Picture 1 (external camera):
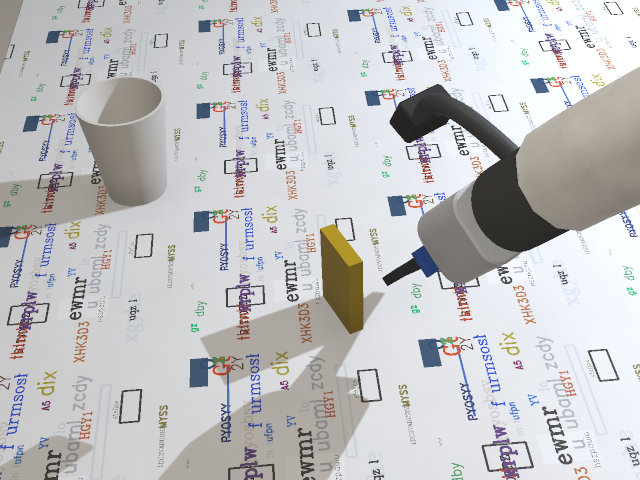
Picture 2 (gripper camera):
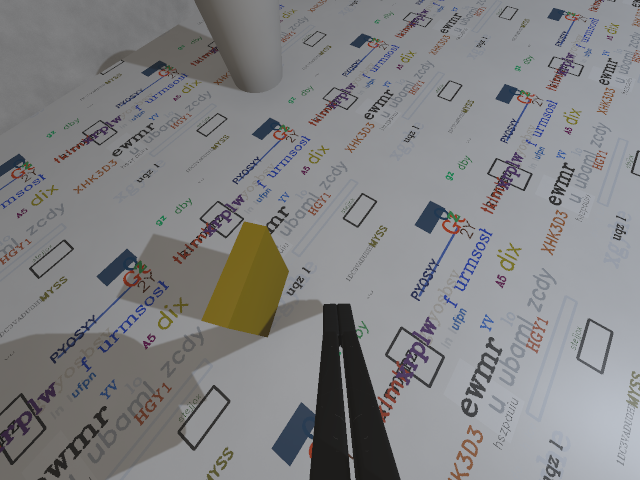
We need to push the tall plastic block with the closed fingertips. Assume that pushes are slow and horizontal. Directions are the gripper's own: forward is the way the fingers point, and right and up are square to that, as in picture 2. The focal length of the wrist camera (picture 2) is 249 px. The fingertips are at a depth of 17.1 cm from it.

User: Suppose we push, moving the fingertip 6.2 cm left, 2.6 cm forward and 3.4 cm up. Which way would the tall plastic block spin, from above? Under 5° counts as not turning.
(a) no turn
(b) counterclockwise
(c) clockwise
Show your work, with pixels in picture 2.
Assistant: The push goes from (336, 309) to (253, 252).
In picture 2, it goes mostly left.
The center of mass is at (257, 288). Projected to the push's height, it's at (266, 296).
The push's line passes above the center of mass.
Pushing left, above the center of mass, turns it counterclockwise.
Answer: b

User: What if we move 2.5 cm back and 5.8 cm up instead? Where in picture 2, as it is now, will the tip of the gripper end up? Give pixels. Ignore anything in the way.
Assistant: (337, 235)
